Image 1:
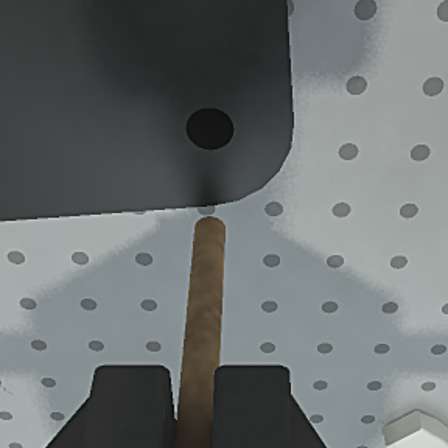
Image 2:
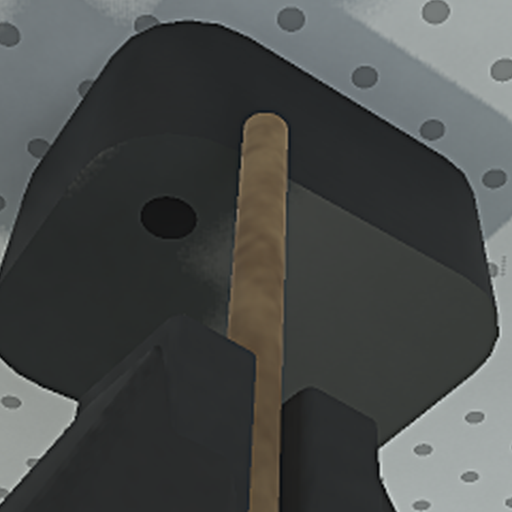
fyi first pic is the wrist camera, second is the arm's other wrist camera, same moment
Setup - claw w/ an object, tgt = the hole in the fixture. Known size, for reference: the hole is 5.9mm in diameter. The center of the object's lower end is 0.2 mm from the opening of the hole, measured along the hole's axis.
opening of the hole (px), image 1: x=209, y=129
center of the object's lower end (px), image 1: x=210, y=228
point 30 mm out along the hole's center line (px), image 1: x=196, y=294
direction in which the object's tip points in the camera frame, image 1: [0.00, -0.66, 0.75]
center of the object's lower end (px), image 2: x=265, y=130
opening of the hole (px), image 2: x=168, y=218
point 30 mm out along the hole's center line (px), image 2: x=131, y=455
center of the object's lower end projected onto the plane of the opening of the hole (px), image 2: x=265, y=130
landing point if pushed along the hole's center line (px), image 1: x=210, y=228
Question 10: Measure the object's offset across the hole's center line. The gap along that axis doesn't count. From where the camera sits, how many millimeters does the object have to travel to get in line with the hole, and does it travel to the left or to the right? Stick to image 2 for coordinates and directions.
8.7 mm, to the left
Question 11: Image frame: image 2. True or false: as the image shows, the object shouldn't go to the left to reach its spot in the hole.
False
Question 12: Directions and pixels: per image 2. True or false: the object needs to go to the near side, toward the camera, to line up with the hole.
False
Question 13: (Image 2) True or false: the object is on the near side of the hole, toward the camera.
True
